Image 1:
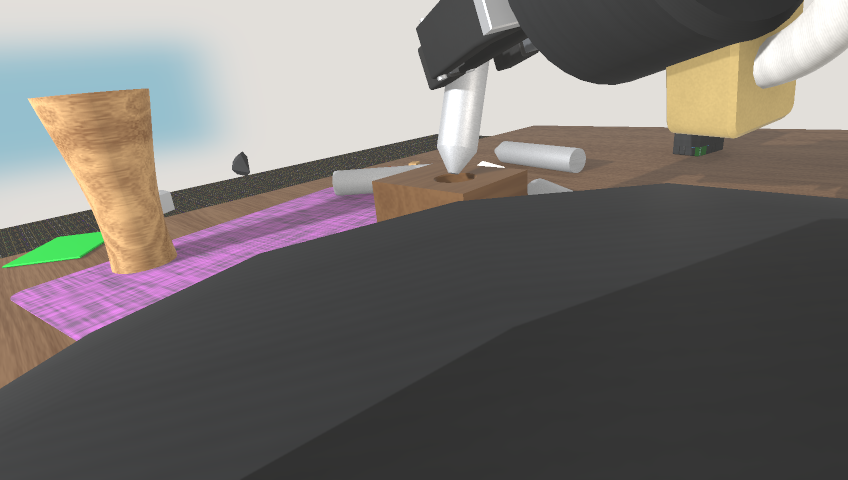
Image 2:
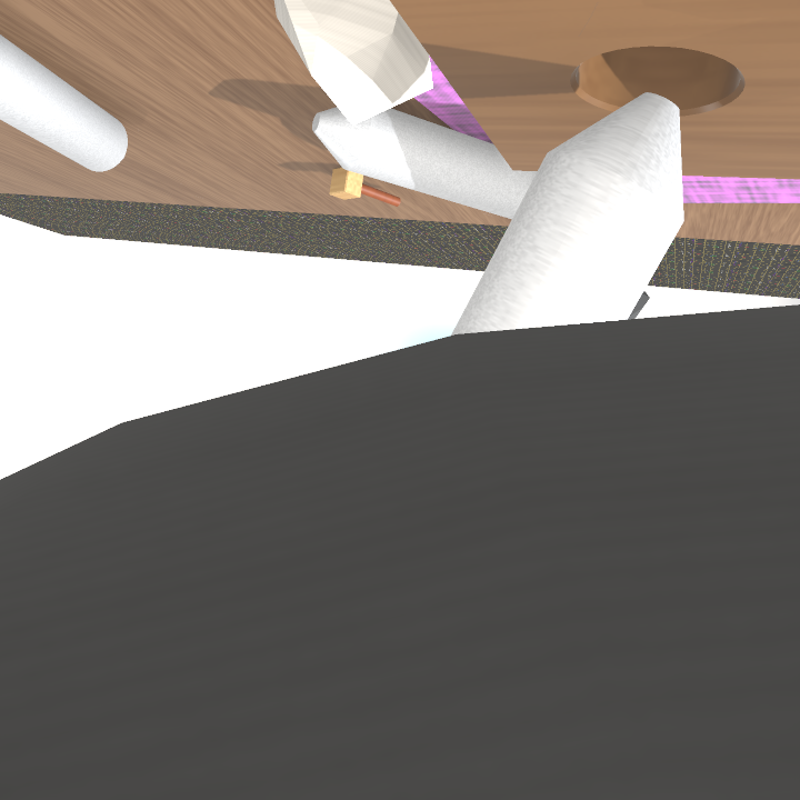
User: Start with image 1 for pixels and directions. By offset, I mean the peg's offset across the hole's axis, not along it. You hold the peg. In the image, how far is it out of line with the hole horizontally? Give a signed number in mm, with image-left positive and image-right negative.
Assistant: +0.7 mm

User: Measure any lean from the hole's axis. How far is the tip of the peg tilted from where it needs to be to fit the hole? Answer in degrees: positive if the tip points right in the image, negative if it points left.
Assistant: -11.7°

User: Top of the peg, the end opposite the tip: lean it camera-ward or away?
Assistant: Camera-ward

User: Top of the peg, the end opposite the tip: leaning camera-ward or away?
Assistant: Away

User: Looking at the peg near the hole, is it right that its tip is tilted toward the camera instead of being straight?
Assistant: Yes

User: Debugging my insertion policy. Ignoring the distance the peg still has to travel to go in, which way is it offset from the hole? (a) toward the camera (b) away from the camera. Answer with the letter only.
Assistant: a
